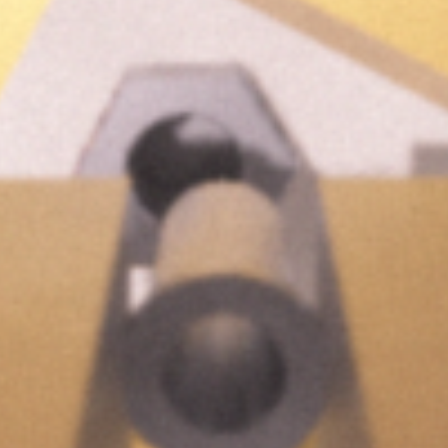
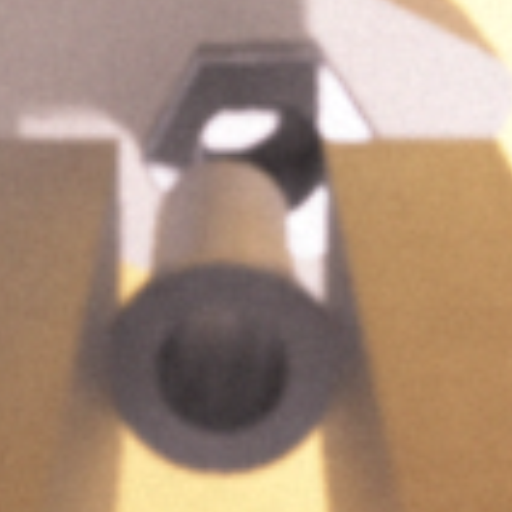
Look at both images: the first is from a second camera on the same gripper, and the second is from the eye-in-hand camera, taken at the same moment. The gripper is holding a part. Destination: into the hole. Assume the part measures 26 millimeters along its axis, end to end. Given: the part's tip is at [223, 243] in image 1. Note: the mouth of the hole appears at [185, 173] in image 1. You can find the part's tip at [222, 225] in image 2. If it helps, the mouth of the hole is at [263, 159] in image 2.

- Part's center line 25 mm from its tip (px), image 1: [223, 368]
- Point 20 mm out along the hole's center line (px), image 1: [177, 243]
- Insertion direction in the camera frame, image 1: [0.01, -0.17, 0.99]
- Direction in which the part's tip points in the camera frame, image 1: [0.00, -0.17, 0.99]
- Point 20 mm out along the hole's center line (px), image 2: [272, 239]
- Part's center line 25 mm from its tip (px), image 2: [222, 363]
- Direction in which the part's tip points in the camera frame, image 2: [0.00, -0.17, 0.99]
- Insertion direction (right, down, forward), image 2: [-0.01, -0.17, 0.99]
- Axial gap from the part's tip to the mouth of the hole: 1.84 cm
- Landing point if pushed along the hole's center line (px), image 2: [220, 153]
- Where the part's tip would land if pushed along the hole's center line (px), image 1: [225, 179]
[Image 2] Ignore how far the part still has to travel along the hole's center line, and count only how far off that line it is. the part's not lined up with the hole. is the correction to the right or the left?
to the right
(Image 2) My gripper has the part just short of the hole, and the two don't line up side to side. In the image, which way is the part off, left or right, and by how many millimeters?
Left, 3.6 mm
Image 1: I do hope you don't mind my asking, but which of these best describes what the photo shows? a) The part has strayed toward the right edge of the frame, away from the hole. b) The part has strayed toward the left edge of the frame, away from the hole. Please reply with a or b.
a
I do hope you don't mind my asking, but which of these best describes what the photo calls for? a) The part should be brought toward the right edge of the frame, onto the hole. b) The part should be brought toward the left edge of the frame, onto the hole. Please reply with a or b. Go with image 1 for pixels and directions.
b
